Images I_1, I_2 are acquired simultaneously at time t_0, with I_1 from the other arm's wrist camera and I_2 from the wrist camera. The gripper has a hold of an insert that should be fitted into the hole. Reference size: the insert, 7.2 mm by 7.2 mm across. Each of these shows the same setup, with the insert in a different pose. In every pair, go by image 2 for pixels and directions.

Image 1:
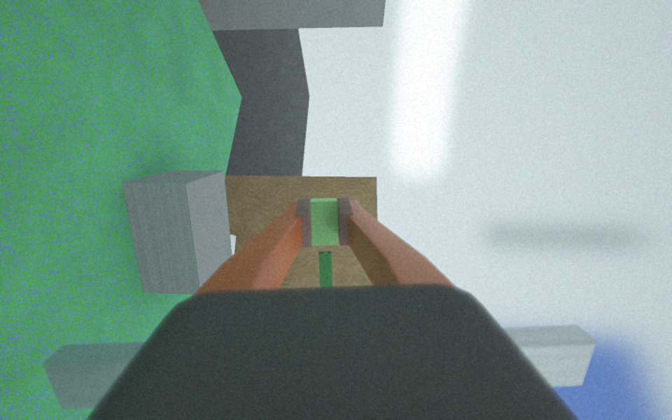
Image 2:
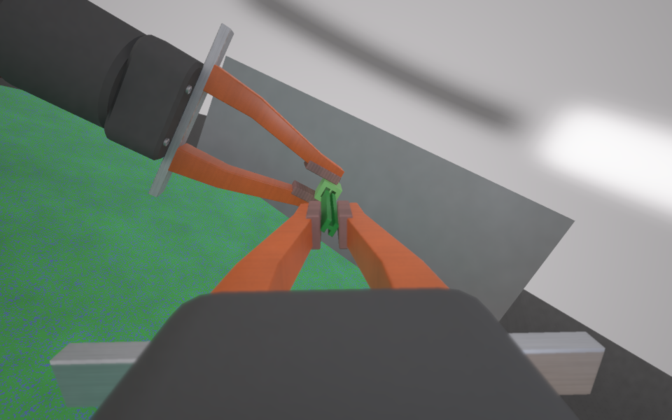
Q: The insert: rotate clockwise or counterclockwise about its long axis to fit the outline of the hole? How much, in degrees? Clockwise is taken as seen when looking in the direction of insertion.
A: 0°

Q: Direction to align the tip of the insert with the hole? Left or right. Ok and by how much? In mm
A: 0.2 mm right

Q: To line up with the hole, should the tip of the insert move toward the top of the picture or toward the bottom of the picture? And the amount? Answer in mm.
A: 0.2 mm down
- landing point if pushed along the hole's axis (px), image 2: [327, 194]

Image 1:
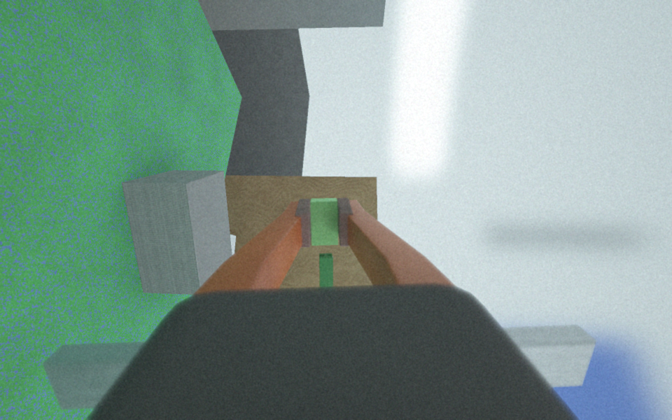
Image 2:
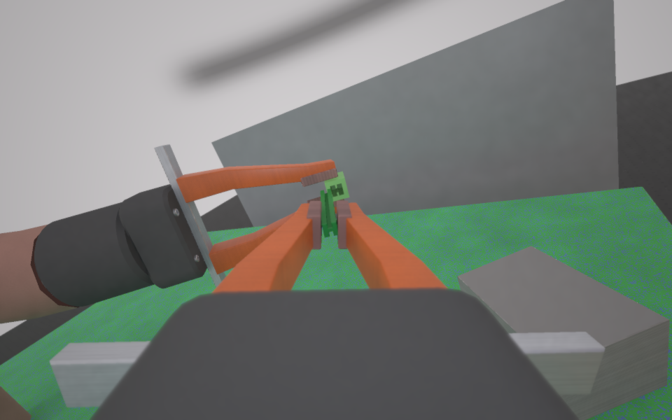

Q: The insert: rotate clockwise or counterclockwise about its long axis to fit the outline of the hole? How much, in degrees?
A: 3° counterclockwise

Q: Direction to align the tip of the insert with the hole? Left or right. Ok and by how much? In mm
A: 7.4 mm right

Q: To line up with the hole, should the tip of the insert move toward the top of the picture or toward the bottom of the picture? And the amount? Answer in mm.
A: 1.5 mm up
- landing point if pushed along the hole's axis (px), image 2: [326, 192]

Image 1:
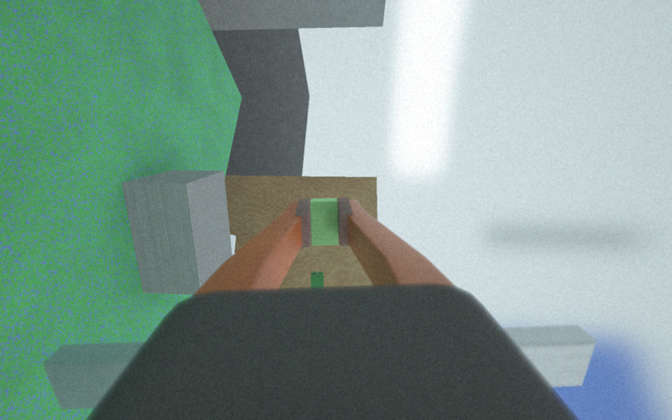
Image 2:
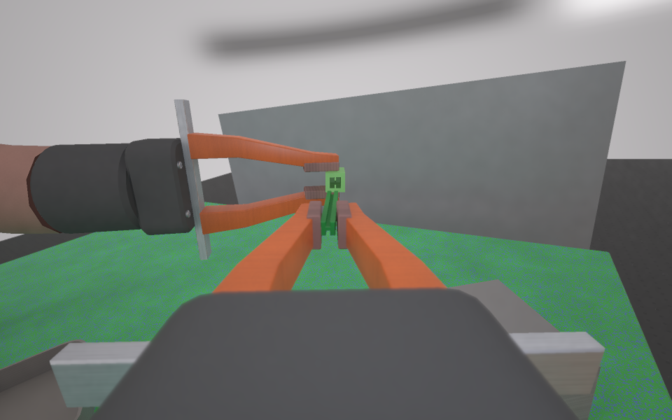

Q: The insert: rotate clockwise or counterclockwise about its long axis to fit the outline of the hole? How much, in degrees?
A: 0°

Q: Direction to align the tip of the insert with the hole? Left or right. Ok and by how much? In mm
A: 1.7 mm right

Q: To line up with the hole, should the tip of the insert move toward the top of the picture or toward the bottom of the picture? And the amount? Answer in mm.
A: 4.9 mm up
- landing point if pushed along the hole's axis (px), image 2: [332, 189]
